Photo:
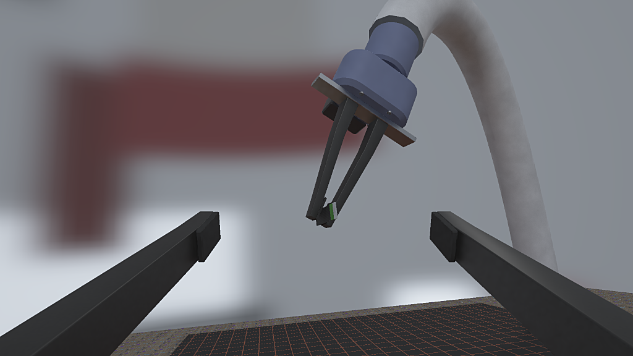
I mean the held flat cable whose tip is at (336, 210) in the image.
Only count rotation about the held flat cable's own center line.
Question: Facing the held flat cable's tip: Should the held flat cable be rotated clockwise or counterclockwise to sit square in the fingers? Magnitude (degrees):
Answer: clockwise, 29 degrees
